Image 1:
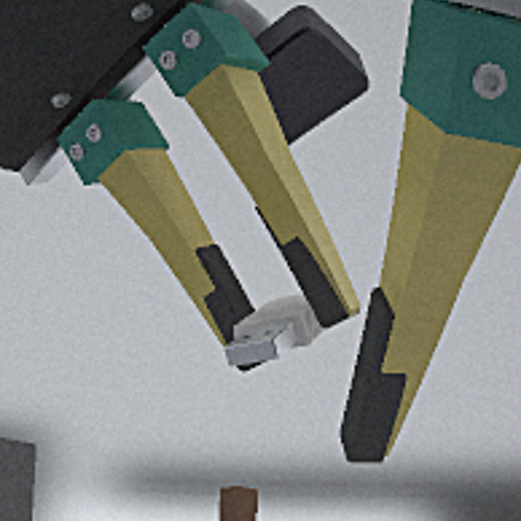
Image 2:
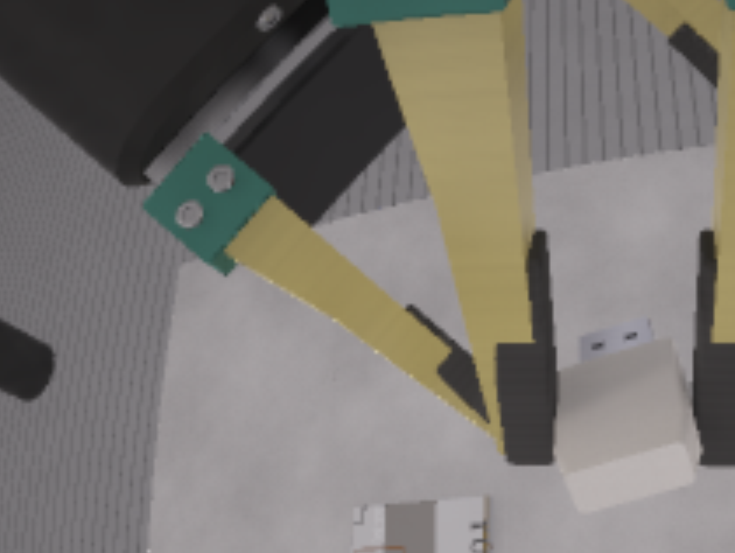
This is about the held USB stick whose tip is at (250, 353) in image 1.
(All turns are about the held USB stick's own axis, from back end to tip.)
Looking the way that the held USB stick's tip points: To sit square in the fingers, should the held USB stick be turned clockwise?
yes
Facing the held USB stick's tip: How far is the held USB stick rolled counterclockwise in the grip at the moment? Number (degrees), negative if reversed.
-17
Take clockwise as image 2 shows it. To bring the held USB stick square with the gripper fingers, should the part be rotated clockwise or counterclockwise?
clockwise
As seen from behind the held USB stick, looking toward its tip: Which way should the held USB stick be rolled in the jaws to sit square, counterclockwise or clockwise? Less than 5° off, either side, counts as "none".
clockwise
